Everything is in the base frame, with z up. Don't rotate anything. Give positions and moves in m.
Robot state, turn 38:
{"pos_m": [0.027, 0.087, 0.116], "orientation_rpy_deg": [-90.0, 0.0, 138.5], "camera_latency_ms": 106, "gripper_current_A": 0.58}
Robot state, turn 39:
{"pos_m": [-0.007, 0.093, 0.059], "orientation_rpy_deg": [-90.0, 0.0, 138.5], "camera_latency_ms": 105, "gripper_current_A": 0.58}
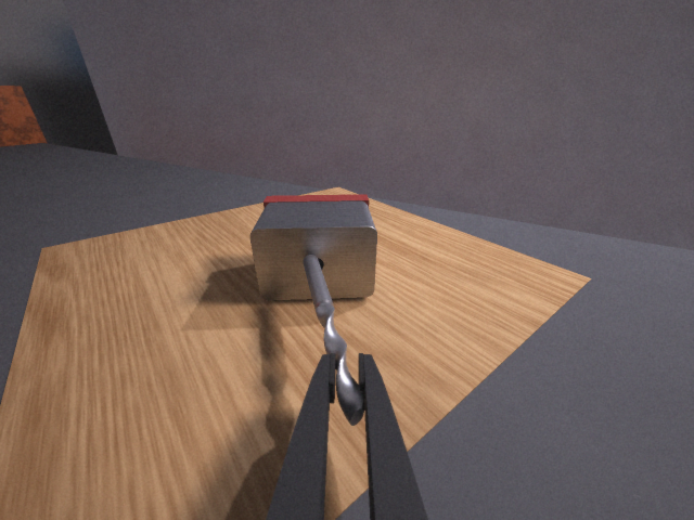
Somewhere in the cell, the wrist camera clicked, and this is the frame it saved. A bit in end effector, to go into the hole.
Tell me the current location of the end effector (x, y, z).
[-0.007, 0.093, 0.059]
